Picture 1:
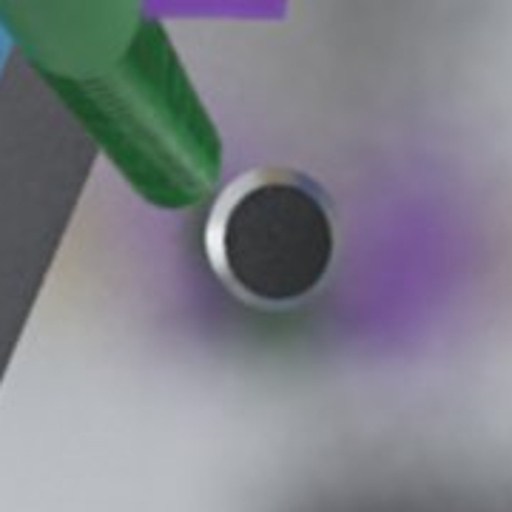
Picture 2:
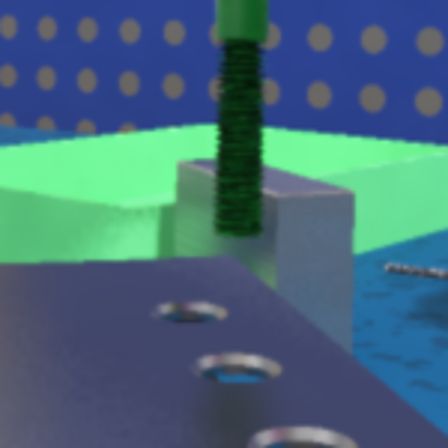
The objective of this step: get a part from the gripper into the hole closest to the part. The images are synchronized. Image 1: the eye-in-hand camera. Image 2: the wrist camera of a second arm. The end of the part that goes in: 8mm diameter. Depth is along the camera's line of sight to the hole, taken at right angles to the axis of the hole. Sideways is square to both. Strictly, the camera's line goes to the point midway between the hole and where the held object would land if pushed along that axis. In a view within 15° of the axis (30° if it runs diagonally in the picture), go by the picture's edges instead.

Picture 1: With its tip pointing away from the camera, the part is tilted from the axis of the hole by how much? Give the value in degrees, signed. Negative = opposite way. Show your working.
If it were straight, the part would be seen about 18° from end-on
It's seen about 18° from end-on
Its tail end leans 18 - 18 = 0°
Answer: 0

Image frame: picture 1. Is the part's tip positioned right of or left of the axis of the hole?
left

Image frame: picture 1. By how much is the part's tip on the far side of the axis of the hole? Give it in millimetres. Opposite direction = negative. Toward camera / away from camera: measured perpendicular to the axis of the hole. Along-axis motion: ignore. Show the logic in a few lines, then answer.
Picture 1: tip at (173, 158), hole at (275, 239)
Picture 2: tip at (237, 233), hole at (188, 312)
Let g be the gap along the axis, d the offset away from picture 1's camera, and s the offset to the right in picture 1
s ≈ -4.0 mm
In picture 1 it looks 8.4 mm out along the axis: 0.24 g + 0.97 d + 0.06 s = 8.4
In picture 2 it looks 11.6 mm out along the axis: 0.97 g - 0.09 d - 0.24 s = 11.6
Solving: g = 11.5 mm, d = 6.1 mm
Answer: 6.1
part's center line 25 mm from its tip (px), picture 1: (91, 32)
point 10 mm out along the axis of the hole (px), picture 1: (261, 208)
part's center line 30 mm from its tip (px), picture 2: (242, 34)
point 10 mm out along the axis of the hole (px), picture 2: (190, 245)
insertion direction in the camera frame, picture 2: [-0.02, 1.00, 0.03]
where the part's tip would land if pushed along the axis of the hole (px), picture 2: (236, 310)
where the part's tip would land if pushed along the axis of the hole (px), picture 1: (198, 198)
